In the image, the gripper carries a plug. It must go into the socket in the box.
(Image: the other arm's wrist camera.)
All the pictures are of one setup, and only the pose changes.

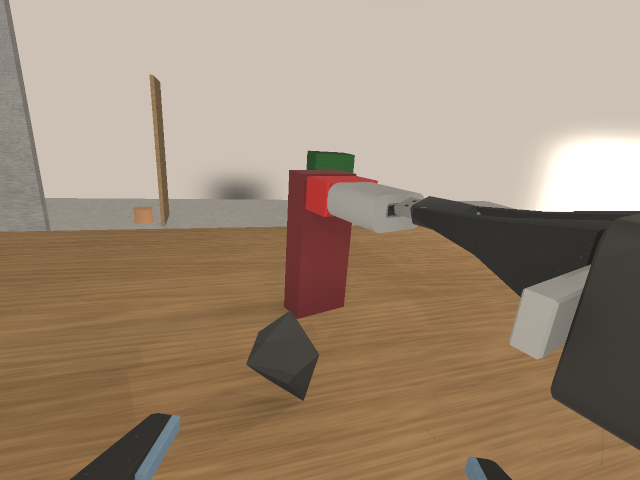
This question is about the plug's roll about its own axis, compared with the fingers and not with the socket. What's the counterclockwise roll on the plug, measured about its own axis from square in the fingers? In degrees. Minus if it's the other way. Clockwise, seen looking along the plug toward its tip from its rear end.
20

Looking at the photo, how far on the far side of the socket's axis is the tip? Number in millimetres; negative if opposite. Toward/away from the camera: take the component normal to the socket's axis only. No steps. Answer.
2.5

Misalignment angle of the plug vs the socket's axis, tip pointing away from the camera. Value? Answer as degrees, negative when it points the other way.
2

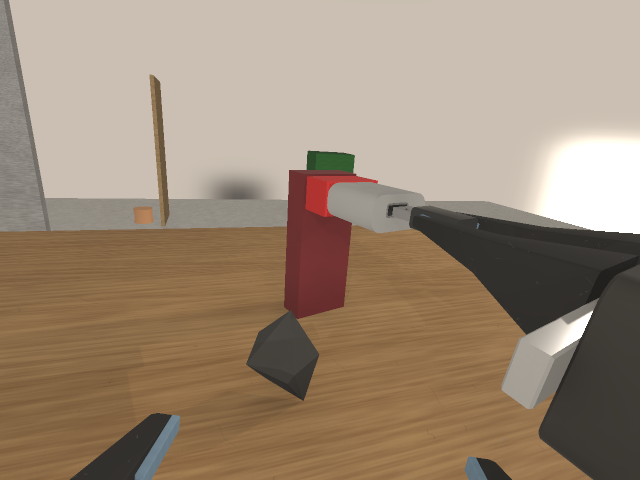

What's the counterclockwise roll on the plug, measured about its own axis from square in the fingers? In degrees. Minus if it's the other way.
0

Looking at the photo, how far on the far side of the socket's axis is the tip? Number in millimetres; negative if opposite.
0.0

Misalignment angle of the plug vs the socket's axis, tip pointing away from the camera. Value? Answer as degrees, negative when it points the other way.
0

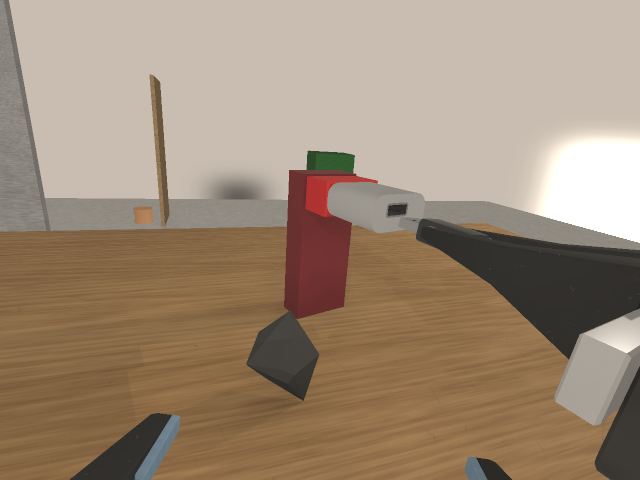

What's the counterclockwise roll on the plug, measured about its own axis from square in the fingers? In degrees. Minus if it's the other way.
0

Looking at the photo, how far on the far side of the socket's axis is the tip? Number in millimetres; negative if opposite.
-3.1

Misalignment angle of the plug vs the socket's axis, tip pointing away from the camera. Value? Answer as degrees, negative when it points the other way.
1

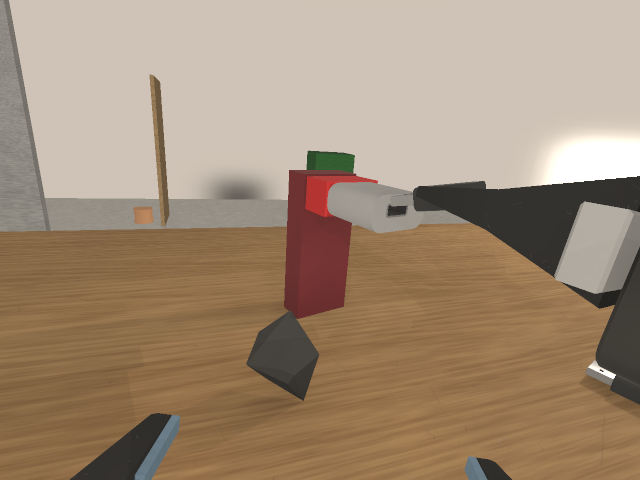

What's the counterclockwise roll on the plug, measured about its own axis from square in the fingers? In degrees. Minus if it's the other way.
12

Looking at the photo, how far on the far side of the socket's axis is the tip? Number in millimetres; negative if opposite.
-10.1

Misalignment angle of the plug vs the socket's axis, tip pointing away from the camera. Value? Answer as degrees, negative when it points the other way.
-7
